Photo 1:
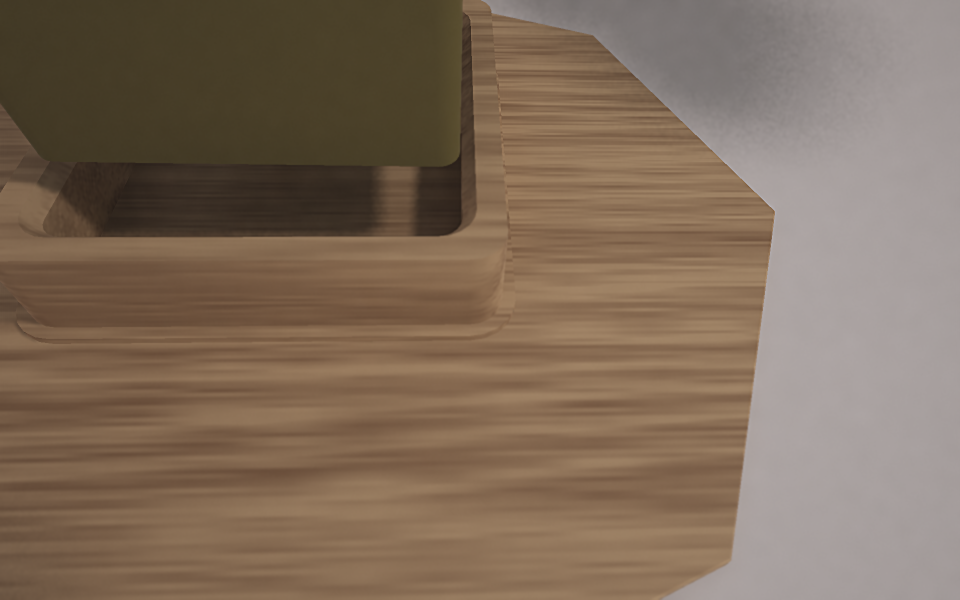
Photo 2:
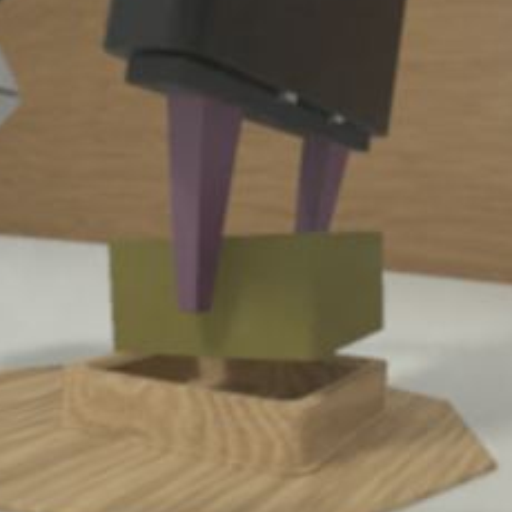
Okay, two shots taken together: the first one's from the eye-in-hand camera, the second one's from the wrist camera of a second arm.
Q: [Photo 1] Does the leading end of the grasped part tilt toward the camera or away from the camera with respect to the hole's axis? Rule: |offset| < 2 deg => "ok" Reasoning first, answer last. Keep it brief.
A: If it were straight, the grasped part would be seen about 62° from end-on
It's seen about 56° from end-on
Its rear end leans 62 - 56 = 6° toward the camera, so its leading end points away from the camera
Final answer: away

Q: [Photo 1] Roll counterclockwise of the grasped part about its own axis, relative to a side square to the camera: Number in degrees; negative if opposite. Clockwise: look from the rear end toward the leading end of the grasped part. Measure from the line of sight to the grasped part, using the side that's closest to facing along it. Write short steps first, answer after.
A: Across its leading end, its midline runs from (97, 31) to (458, 40)
Square to the camera, that would run from (88, 65) to (451, 10)
So it's rolled about 17° clockwise
Final answer: -17

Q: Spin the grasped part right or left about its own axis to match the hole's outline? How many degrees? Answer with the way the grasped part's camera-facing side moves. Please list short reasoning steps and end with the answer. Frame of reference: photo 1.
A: Across its leading end, its midline runs from (97, 31) to (458, 40)
Matched to the hole, that would run from (97, 31) to (458, 40)
So it's rolled about 0°
Final answer: 0 deg

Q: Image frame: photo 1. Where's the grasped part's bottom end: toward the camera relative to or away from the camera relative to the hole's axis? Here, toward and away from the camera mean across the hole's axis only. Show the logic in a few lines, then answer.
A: Photo 1: leading end at (280, 36), hole at (283, 99)
Photo 2: leading end at (256, 339), hole at (235, 363)
Let g be the gap along the axis, d the offset away from photo 1's camera, and s the offset to the right in photo 1
s ≈ 2.0 mm
In photo 1 it looks 9.3 mm out along the axis: 0.84 g + 0.54 d - 0.01 s = 9.3
In photo 2 it looks 5.3 mm across the axis (right is positive): 0.98 d - 0.17 s = 5.3
Solving: g = 7.4 mm, d = 5.8 mm
Final answer: away

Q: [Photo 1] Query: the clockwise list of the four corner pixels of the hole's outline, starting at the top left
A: (154, 8), (459, 12), (462, 226), (25, 226)

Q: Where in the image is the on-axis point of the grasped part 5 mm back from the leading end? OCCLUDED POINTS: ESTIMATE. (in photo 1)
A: (273, 6)

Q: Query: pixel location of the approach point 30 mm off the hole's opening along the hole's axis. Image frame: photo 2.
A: (240, 253)

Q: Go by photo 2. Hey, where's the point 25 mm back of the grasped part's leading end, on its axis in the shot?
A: (253, 245)

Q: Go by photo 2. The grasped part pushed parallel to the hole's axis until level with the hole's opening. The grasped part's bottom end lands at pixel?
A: (255, 366)

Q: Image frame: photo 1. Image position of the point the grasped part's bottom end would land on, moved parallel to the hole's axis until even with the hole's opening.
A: (290, 77)
